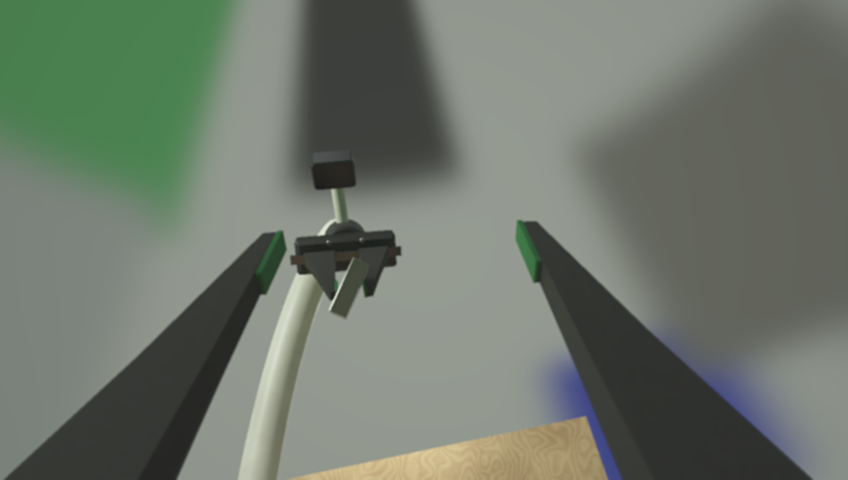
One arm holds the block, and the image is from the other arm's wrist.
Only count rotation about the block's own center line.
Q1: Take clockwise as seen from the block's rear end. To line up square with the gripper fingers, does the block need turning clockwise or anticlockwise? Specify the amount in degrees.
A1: clockwise, 29.0 deg

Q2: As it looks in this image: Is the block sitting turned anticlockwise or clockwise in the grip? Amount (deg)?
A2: clockwise, 29.0 deg

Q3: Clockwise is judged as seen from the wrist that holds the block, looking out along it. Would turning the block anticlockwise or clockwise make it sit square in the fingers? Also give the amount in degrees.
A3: clockwise, 29.0 deg

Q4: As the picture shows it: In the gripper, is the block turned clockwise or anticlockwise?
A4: clockwise
